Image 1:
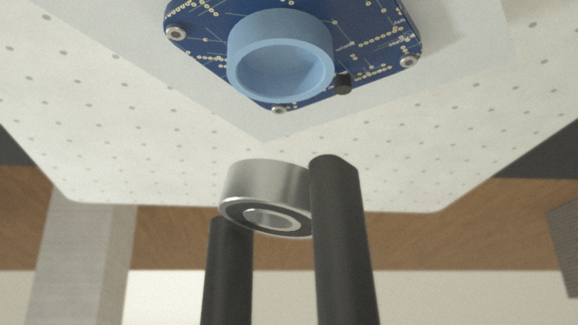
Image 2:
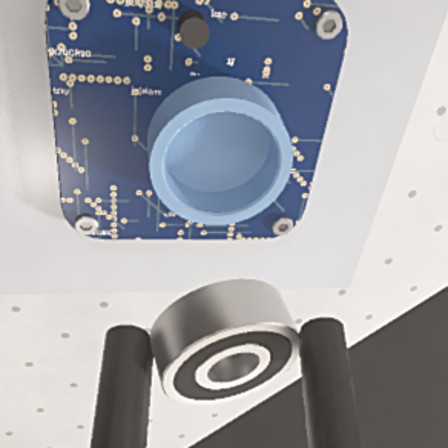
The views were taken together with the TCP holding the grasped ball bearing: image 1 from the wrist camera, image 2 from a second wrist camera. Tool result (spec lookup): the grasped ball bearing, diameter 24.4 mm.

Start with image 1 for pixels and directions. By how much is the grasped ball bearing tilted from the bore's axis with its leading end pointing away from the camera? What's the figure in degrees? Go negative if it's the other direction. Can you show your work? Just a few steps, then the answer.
If it were straight, the grasped ball bearing would be seen about 68° from end-on
It's seen about 68° from end-on
Its tail end leans 68 - 68 = 0°
Final answer: 0
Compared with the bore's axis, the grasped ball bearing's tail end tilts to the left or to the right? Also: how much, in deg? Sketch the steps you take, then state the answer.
Leading end at (280, 183)
10 mm back along its center line: (270, 225)
If it were straight, that would be at (280, 226)
The difference has a component of 9.8 px to the left
At about 4.6 px/mm, that's 9.8 / 4.6 = 2.1 mm
Its tail end leans asin(2.1 / 10) = 12° that way, so its leading end points to the right
Final answer: 12 degrees left
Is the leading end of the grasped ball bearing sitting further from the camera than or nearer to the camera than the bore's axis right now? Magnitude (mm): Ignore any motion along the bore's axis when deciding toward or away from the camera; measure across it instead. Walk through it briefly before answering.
Image 1: leading end at (280, 183), bore at (280, 74)
Image 2: leading end at (218, 324), bore at (222, 166)
Let g be the gap along the axis, d the offset away from image 1's camera, and s the offset to the right in image 1
s ≈ -0.5 mm
In image 1 it looks 24.3 mm out along the axis: 0.81 g + 0.59 d = 24.3
In image 2 it looks 25.6 mm out along the axis: 0.54 g - 0.49 d - 0.68 s = 25.6
Solving: g = 37.5 mm, d = -10.3 mm
Final answer: 10.3 mm nearer
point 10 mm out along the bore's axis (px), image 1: (281, 104)
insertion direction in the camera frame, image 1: [-0.02, -0.91, 0.41]
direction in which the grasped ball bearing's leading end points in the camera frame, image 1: [0.19, -0.88, 0.43]
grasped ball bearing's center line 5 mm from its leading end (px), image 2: (226, 348)
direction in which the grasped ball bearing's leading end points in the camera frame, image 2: [-0.31, -0.76, 0.57]
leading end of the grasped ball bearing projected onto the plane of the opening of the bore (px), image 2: (194, 201)
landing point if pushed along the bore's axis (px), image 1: (278, 51)
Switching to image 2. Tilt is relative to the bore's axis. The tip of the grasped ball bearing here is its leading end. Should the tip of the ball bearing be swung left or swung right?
It should be swung right.
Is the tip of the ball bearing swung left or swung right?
It's swung left.
